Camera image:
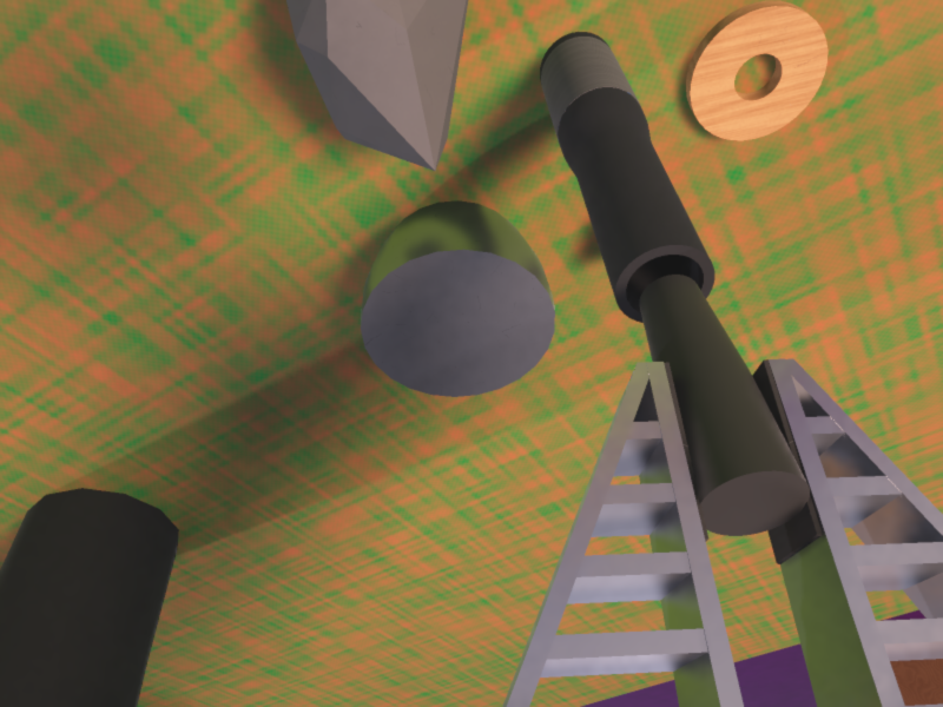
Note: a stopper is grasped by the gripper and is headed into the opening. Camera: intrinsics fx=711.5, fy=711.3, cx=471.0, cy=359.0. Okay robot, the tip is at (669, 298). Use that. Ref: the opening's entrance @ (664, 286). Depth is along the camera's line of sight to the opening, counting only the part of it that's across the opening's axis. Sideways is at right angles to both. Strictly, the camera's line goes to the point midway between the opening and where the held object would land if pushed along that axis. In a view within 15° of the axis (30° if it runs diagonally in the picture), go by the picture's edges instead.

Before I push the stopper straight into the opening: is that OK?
Yes. It's lined up and straight, so slide it straight in.
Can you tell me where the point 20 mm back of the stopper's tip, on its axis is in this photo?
(700, 376)
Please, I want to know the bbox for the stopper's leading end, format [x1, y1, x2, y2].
[639, 274, 699, 321]
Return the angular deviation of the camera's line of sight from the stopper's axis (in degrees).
42
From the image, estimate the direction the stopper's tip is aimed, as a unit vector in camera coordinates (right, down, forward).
[-0.05, -0.68, 0.73]
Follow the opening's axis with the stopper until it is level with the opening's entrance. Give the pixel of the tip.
(664, 286)
